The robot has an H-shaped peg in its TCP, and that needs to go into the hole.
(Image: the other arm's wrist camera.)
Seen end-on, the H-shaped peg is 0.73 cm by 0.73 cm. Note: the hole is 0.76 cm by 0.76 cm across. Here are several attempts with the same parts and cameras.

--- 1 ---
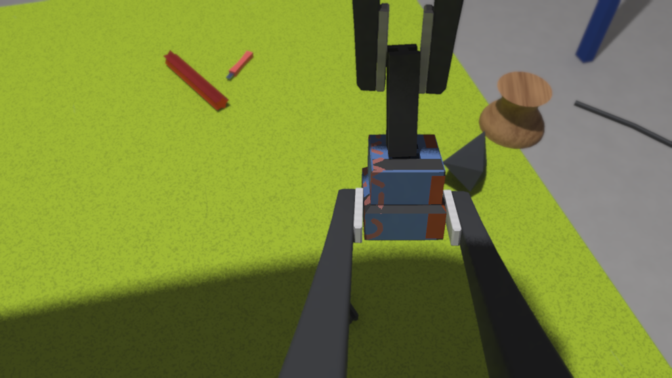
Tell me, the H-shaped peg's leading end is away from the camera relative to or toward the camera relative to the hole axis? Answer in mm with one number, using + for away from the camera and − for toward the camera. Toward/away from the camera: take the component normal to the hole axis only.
-0.7
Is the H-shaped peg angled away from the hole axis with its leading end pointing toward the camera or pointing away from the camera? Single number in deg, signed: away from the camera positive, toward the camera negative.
-2
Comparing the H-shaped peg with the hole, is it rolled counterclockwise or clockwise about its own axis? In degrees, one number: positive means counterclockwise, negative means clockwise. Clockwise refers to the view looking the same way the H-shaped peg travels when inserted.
1
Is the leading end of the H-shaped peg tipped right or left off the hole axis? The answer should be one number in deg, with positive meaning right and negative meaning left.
3
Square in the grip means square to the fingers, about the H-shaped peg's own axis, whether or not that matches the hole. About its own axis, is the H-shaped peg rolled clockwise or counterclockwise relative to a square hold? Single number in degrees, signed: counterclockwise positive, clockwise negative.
8
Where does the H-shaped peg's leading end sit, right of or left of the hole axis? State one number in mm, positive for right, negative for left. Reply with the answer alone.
-1.2
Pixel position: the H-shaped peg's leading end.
(400, 149)

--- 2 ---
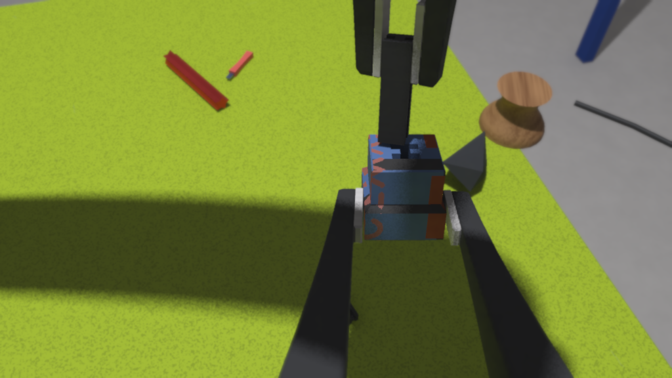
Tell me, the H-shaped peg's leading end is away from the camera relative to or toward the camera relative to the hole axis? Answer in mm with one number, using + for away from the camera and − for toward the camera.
4.5
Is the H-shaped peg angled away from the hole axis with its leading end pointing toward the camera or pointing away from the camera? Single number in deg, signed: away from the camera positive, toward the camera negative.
-4
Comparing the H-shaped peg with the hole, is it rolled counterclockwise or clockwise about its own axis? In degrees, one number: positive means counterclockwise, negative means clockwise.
-16
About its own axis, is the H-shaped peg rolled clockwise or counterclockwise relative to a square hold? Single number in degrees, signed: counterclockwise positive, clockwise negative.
9
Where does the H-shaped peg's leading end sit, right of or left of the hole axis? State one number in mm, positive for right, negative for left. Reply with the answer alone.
-3.5
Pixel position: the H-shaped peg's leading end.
(393, 138)

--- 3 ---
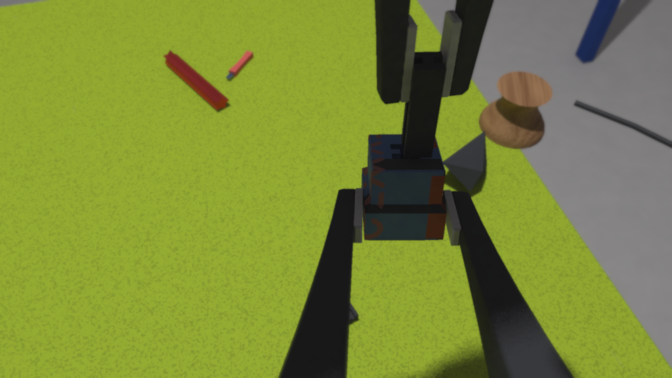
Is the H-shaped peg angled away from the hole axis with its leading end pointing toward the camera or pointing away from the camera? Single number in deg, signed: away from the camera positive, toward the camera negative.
11
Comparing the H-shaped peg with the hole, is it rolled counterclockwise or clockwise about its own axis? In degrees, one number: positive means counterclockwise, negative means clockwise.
2
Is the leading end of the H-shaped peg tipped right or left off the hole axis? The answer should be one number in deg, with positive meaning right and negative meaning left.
-2
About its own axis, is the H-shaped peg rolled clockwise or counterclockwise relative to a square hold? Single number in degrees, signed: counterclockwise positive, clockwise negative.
-10
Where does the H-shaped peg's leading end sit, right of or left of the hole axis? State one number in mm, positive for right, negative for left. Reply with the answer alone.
2.9
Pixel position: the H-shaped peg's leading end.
(416, 148)

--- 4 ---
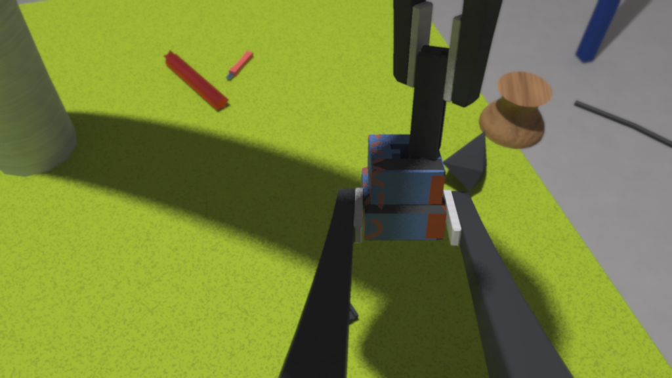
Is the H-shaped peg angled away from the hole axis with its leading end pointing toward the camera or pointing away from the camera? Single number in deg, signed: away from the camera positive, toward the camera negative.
0
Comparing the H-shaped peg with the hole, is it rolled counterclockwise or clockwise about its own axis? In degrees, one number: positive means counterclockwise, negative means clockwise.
-20
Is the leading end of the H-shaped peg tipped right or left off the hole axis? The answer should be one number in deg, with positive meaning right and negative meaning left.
0
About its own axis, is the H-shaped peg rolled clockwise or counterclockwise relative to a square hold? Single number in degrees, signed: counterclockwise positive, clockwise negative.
25
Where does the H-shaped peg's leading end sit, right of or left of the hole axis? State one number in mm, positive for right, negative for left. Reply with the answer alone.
5.2
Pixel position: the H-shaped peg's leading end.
(424, 150)
